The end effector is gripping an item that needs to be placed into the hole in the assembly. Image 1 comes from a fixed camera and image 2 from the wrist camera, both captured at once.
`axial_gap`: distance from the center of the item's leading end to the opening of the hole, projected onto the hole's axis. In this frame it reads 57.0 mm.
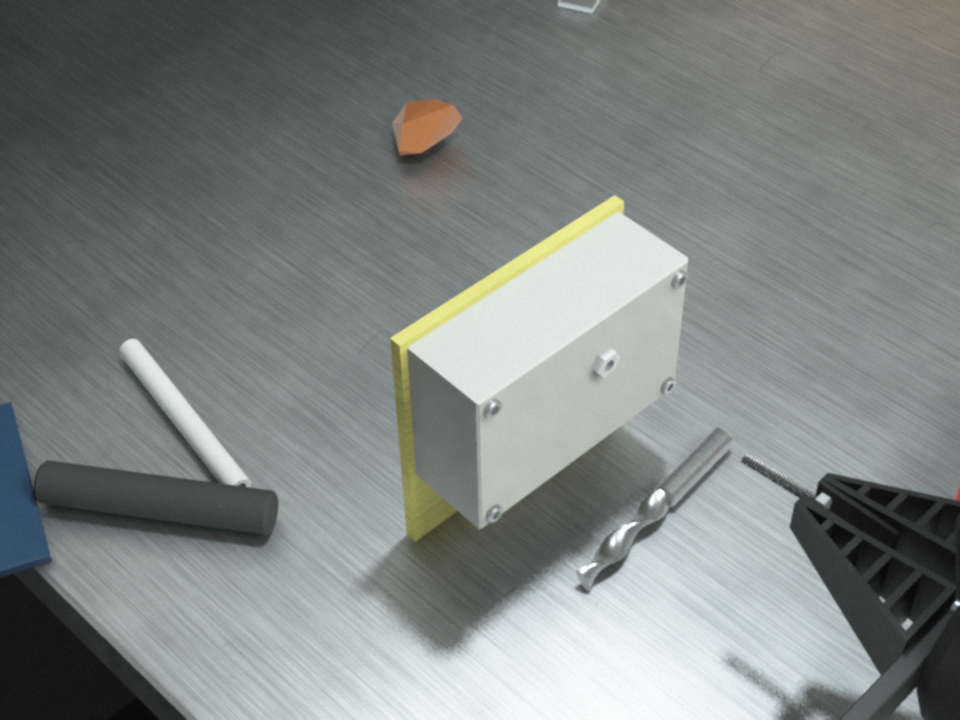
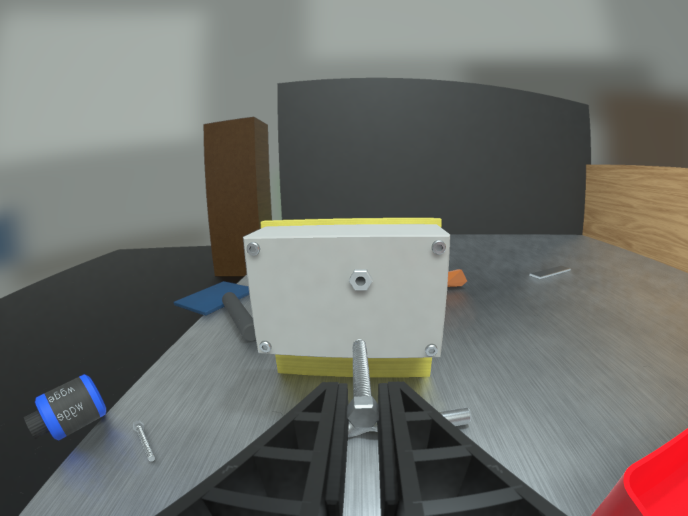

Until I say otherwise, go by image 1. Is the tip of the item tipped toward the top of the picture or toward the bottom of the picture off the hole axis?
Down
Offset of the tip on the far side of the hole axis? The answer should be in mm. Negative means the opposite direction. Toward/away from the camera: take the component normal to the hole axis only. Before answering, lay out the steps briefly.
Image 1: tip at [743, 457], hole at [609, 365]
Image 2: tip at [359, 344], hole at [360, 281]
Let g be the gap along the axis, d the offset away from image 1's camera, and s the offset downward in image 1
s ≈ -1.8 mm
In image 1 it looks 51.3 mm out along the axis: 0.89 g + 0.46 d = 51.3
In image 2 it looks 2.2 mm across the axis (right is positive): 0.69 d - 0.72 s = 2.2
Solving: g = 57.0 mm, d = 1.3 mm
=> +1.3
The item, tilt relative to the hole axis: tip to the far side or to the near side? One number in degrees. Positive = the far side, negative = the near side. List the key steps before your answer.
Tip at [743, 457]
30 mm back along its center line: [823, 506]
If it were straight, that would be at [818, 511]
The difference has a component of 0.8 px to the far side
At about 1.04 px/mm, that's 0.8 / 1.04 = 0.8 mm
Its back end leans asin(0.8 / 30) = 2° that way, so its tip points to the near side
=> -2
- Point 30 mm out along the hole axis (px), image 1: [675, 414]
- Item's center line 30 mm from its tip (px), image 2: [363, 414]
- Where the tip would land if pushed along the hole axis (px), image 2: [365, 281]
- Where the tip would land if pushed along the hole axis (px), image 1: [614, 362]
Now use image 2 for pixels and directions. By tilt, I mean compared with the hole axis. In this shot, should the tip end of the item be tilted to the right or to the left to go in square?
It should be tilted to the right.
